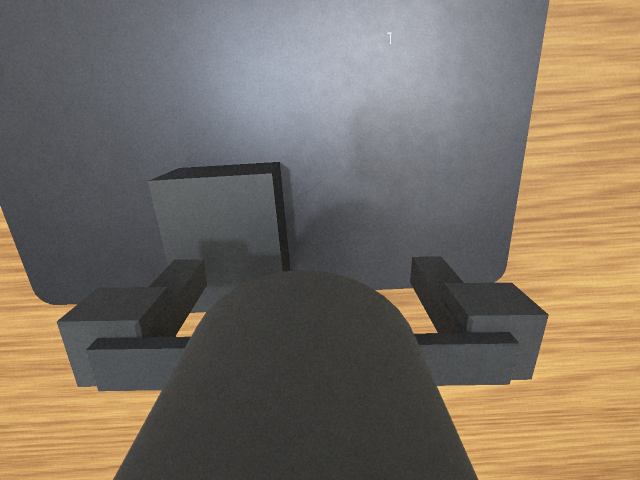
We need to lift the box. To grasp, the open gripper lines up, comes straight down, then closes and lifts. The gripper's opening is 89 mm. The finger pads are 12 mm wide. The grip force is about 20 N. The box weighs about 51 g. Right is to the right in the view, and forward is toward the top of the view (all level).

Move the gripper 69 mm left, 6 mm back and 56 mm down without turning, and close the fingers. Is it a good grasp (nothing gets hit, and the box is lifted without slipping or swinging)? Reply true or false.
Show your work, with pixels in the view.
Open fingertips: (116, 239) and (268, 237)
Their height above the table: 25 mm
Way in: a finger hits the box at (265, 238).
Answer: false

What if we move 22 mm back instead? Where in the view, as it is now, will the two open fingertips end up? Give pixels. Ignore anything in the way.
(211, 314) and (406, 311)

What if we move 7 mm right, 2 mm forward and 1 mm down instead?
(221, 265) and (425, 262)
